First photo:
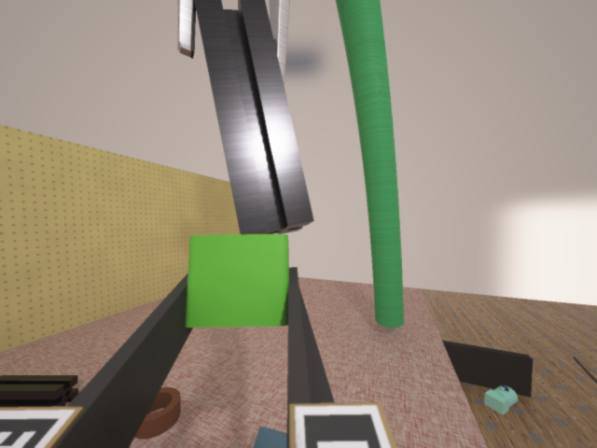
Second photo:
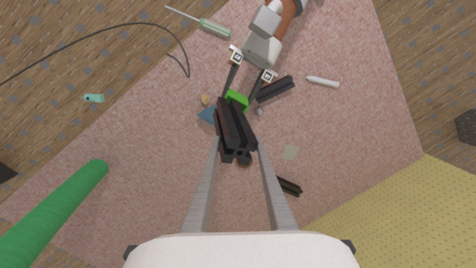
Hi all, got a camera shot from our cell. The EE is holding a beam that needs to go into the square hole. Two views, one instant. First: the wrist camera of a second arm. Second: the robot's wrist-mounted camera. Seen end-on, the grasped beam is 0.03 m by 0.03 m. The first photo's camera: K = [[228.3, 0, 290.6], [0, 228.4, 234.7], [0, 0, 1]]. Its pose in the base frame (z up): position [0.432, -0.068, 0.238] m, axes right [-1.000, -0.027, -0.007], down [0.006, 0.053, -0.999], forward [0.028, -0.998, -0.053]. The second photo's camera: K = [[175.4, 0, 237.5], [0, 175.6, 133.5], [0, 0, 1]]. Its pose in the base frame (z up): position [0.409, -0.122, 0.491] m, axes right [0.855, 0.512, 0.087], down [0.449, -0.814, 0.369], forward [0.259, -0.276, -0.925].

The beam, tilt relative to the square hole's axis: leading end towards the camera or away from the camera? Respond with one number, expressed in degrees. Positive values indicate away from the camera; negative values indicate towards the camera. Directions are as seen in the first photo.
2
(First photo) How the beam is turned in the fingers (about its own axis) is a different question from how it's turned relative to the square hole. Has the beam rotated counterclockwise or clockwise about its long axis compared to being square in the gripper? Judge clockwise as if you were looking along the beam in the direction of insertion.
clockwise
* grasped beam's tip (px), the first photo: (274, 232)
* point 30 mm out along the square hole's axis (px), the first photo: (248, 177)
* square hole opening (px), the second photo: (232, 110)
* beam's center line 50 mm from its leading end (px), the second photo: (230, 124)
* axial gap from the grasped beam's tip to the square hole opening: 3.6 mm
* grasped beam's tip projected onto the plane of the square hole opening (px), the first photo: (274, 240)
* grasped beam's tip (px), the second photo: (225, 107)
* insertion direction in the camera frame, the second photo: [0.01, -0.53, 0.85]
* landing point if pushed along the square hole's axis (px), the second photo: (225, 106)
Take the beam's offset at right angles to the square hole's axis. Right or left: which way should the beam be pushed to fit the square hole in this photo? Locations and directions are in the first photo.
It should be pushed to the left.
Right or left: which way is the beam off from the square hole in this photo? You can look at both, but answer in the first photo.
It's off to the right.
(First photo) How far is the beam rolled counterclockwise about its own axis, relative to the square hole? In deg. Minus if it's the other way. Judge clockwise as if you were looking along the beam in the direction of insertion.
11
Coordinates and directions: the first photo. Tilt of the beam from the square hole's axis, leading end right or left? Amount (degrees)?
right, 12 degrees
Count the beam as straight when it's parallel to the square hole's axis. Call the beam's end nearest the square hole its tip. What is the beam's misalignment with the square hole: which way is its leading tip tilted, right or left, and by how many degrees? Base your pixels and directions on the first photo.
Right, 12 degrees
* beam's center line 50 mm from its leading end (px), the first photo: (252, 129)
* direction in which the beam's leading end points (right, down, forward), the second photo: [-0.20, -0.55, 0.81]
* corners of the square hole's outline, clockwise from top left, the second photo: (228, 96), (246, 107), (236, 123), (218, 114)
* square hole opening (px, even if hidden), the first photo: (247, 240)
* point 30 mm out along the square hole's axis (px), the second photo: (231, 119)
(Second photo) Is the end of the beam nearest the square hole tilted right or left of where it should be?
left
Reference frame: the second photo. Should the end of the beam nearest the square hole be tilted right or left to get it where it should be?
right
